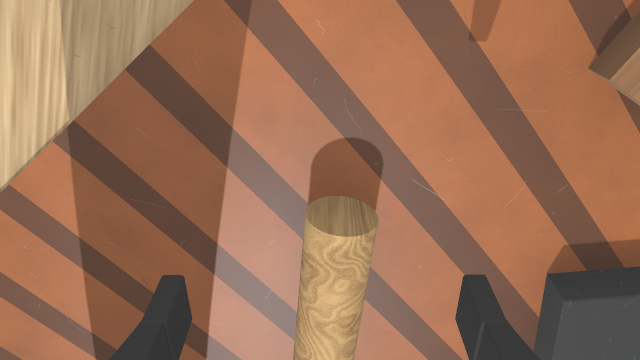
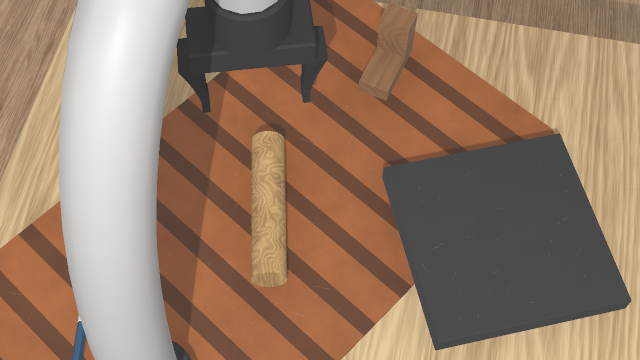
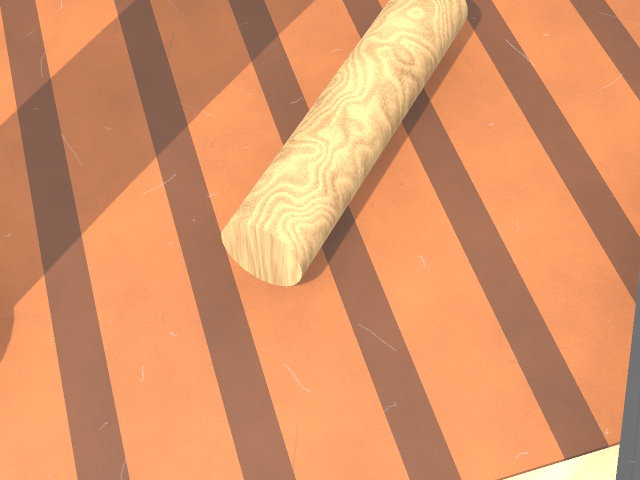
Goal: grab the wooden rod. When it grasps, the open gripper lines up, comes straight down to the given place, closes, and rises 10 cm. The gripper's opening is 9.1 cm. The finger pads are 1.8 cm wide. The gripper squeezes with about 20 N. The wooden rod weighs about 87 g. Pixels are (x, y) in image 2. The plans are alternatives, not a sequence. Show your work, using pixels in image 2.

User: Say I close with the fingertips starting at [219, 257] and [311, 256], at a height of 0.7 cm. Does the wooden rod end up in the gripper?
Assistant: Way in: clear.
The fingers overlap it by 2.8 cm from their tips.
Width at the pads: 3.3 cm
Once gripped, the pads press on it head-on.
Weight: about 87 g
Center of mass: [268, 206], 5.0 cm horizontally from the middle of where it's gripped
The pads can hold that.
Answer: Yes.

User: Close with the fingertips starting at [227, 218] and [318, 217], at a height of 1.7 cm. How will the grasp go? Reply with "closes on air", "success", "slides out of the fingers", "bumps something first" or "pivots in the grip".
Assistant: Way in: clear.
The fingers overlap it by 1.7 cm from their tips.
Width at the pads: 3.4 cm
Once gripped, the pads press on it head-on.
Weight: about 87 g
Center of mass: [268, 206], 1.2 cm horizontally from the middle of where it's gripped
The pads can hold that.
Answer: success

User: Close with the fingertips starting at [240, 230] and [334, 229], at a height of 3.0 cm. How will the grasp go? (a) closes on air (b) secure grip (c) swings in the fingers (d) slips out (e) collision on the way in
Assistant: Way in: clear.
The fingers overlap it by 0.5 cm from their tips.
They meet a corner or a slope.
That's too steep for friction to hold.
Answer: d

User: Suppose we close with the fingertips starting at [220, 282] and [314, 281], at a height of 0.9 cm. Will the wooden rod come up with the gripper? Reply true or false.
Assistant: Way in: clear.
The fingers overlap it by 2.5 cm from their tips.
Width at the pads: 3.3 cm
Once gripped, the pads press on it head-on.
Weight: about 87 g
Center of mass: [268, 206], 7.7 cm horizontally from the middle of where it's gripped
The pads can hold that.
Answer: true

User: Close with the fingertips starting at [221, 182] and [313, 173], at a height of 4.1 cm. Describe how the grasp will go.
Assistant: Way in: clear.
Between the pads: nothing. They close 0.6 cm short of it.
Answer: The fingers miss it, and close on air.

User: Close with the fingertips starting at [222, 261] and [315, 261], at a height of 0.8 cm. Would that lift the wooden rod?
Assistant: Way in: clear.
The fingers overlap it by 2.6 cm from their tips.
Width at the pads: 3.4 cm
Once gripped, the pads press on it head-on.
Weight: about 87 g
Center of mass: [268, 206], 5.6 cm horizontally from the middle of where it's gripped
The pads can hold that.
Answer: Yes

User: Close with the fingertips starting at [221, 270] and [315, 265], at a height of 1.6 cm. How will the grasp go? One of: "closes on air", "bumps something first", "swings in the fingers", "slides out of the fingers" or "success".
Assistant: Way in: clear.
The fingers overlap it by 1.8 cm from their tips.
Width at the pads: 3.4 cm
Once gripped, the pads press on it head-on.
Weight: about 87 g
Center of mass: [268, 206], 6.6 cm horizontally from the middle of where it's gripped
The pads can hold that.
Answer: success

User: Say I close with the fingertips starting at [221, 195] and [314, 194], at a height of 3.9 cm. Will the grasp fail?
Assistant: Way in: clear.
Between the pads: nothing. They close 0.4 cm short of it.
Answer: Yes
